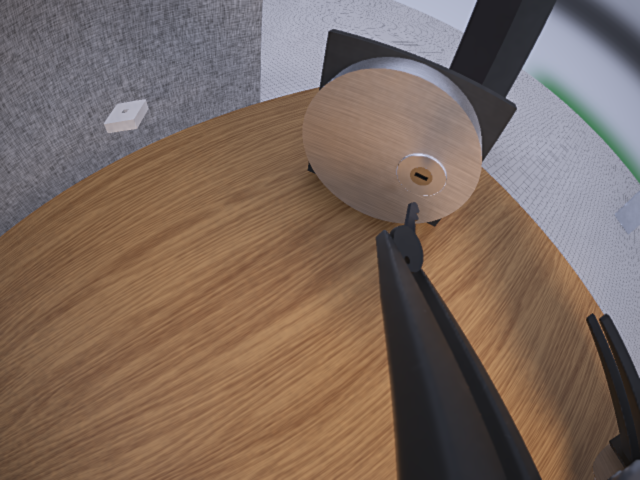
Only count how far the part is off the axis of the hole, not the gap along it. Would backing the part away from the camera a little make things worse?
Yes
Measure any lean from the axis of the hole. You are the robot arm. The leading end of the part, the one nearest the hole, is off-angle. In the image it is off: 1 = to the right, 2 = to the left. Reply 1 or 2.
2
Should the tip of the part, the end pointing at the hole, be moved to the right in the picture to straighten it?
Yes
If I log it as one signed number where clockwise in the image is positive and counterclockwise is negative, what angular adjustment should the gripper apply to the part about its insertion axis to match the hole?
-29°
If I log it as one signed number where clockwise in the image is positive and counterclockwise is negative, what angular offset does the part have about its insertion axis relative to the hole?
29°
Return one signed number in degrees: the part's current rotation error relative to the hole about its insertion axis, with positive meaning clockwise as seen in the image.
29
